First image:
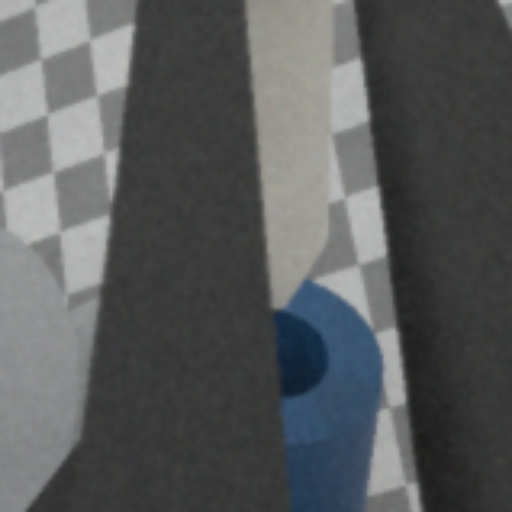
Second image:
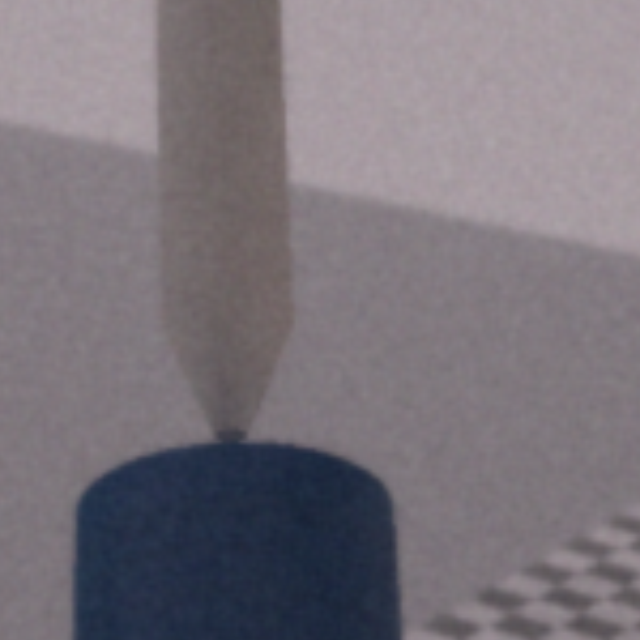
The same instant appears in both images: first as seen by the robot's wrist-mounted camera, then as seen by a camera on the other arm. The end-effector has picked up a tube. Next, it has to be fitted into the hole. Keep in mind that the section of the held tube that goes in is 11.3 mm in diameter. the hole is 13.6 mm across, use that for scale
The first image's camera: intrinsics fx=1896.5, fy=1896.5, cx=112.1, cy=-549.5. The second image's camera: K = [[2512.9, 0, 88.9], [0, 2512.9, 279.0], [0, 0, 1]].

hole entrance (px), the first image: (270, 351)
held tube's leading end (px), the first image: (276, 298)
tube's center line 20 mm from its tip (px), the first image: (278, 159)
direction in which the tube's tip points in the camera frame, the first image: [0.02, 0.93, 0.37]
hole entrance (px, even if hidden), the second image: (233, 516)
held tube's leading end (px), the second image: (230, 435)
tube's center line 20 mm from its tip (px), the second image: (224, 221)
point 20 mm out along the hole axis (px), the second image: (226, 306)
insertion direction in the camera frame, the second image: [0.00, 0.85, -0.53]
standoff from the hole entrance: 7.5 mm
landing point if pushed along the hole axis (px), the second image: (233, 516)
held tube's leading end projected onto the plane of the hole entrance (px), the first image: (270, 351)

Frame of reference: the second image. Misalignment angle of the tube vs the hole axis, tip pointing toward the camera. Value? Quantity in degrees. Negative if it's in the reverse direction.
-6

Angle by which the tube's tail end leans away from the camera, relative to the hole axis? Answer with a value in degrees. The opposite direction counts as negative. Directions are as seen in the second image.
-6
